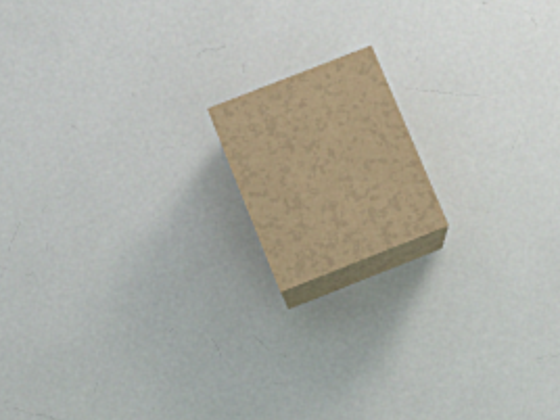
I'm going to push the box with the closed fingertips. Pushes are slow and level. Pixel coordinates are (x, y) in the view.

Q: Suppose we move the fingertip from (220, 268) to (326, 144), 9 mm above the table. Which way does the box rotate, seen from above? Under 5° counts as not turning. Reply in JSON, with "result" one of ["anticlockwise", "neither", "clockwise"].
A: {"result": "clockwise"}
